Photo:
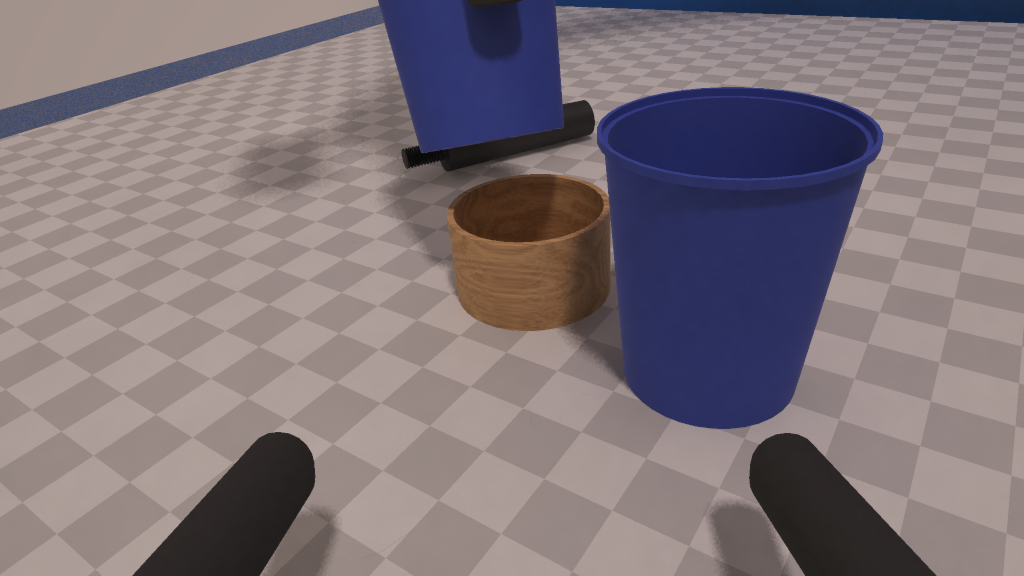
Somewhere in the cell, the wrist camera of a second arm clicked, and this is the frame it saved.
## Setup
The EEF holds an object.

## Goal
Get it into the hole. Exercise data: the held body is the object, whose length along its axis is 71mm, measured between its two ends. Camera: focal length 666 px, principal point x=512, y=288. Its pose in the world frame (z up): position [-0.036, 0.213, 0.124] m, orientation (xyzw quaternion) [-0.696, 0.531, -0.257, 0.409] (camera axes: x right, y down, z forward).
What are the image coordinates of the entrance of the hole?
x=528, y=206
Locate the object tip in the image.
x=492, y=140
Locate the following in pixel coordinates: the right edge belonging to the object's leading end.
x=563, y=127
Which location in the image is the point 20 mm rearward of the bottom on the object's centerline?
x=481, y=76
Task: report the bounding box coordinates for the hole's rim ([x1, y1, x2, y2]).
[453, 176, 603, 242]
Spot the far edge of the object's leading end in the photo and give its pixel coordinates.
x=496, y=140
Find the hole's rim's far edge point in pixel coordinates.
x=524, y=176
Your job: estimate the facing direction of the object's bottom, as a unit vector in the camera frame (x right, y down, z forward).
[0.17, 0.96, 0.21]
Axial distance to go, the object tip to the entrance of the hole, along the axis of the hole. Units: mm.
19.5 mm
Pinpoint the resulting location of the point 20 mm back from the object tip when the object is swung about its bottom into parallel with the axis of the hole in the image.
x=486, y=77
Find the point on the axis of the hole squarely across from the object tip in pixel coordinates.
x=524, y=148
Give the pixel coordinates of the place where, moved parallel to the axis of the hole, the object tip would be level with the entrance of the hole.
x=497, y=196
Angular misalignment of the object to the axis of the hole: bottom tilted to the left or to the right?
Right
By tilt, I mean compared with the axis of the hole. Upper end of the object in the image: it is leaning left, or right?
left
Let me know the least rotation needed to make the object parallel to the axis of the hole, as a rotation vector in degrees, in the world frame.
[12, -17, 0]
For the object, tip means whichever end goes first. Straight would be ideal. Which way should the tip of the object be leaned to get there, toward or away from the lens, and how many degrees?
Away from the lens, 20°
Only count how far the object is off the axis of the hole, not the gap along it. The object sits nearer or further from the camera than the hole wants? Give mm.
Further, 9.9 mm.
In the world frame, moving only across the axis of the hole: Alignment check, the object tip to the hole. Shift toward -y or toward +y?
-y
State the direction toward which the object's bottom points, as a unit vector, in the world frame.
[-0.29, -0.20, -0.94]
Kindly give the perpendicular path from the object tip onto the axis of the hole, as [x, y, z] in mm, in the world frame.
[-6.1, -12.4, 0.0]
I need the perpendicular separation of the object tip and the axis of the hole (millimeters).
13.8
